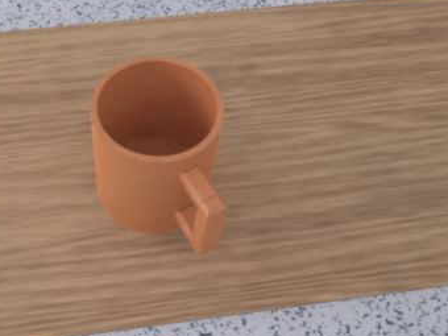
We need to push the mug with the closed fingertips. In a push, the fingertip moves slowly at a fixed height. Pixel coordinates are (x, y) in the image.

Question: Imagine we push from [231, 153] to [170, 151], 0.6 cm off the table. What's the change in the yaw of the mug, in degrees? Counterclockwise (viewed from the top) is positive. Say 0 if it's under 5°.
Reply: 34

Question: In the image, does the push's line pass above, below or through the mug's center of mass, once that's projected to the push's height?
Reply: Above it

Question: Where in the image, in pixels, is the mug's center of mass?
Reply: [159, 160]

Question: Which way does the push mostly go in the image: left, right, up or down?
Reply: left
